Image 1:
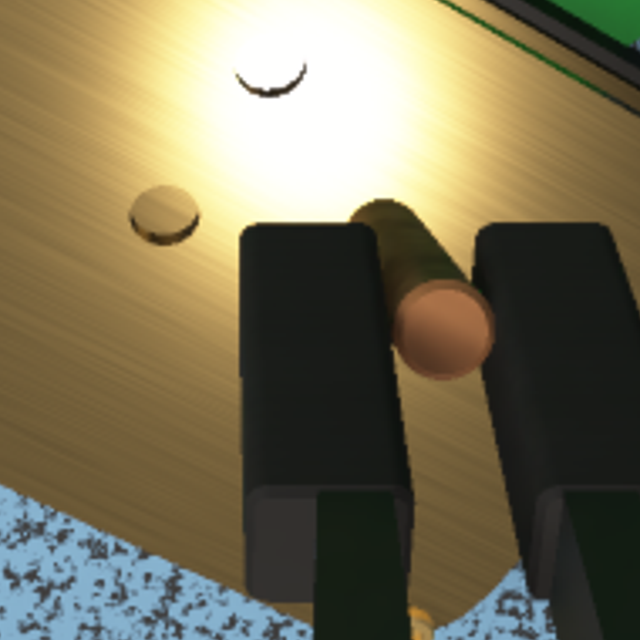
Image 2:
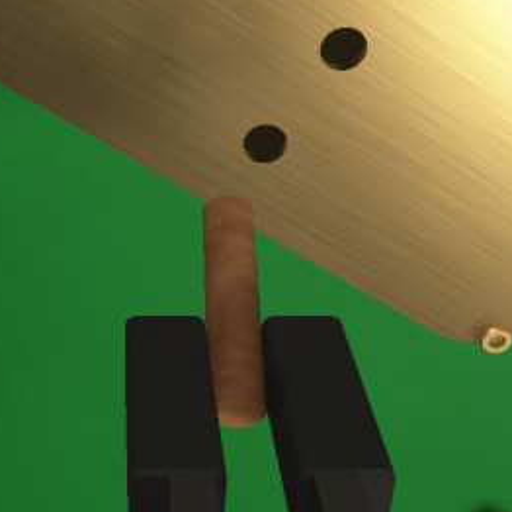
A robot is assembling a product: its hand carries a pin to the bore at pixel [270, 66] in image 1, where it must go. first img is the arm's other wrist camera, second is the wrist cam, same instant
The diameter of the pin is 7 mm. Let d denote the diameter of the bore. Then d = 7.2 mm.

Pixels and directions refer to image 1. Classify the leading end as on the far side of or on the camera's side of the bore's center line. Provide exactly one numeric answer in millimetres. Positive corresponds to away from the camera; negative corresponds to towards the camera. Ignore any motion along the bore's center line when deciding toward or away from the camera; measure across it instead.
5
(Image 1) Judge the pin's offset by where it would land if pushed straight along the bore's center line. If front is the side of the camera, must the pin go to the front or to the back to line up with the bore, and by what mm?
To the front, 5 mm.
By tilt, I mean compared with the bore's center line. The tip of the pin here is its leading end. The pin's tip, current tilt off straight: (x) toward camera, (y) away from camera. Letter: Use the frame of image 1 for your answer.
y
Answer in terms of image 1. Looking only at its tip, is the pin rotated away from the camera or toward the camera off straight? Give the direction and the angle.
Away from the camera, 20°
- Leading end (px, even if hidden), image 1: [382, 237]
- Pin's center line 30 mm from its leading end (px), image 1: [442, 328]
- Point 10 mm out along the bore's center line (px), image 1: [278, 114]
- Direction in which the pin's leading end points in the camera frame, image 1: [-0.04, -0.06, 1.00]
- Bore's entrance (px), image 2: [265, 144]
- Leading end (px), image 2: [227, 208]
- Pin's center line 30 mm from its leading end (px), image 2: [237, 409]
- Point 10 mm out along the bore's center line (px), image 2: [270, 175]
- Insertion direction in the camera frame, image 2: [0.04, -0.52, 0.85]
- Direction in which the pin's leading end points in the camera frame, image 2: [0.04, -0.78, 0.62]
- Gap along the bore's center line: 25 mm
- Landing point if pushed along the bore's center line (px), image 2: [218, 121]
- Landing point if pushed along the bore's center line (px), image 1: [347, 99]
